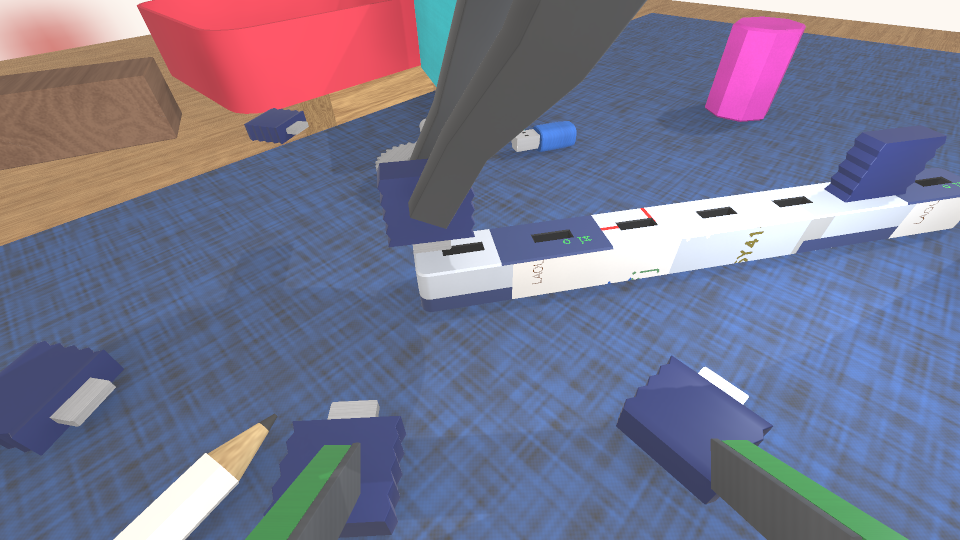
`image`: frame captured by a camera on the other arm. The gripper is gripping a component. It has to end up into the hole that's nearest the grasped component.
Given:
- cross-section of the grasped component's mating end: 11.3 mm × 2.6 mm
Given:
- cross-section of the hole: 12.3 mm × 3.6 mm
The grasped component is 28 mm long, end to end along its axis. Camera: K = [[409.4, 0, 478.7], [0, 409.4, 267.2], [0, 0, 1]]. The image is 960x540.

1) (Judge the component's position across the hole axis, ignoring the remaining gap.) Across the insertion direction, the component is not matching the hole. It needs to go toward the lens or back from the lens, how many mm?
Back from the lens, 2 mm.

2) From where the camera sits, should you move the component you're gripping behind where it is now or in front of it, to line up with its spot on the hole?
Behind

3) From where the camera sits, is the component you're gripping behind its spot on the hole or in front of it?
In front

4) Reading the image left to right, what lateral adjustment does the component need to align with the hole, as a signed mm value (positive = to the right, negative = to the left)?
+9 mm

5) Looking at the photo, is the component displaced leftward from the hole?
Yes

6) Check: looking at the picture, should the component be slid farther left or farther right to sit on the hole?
Farther right

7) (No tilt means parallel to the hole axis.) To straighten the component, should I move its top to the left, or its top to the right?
Top to the left

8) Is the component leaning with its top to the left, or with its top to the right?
Top to the right

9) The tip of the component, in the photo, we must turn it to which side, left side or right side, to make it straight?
right
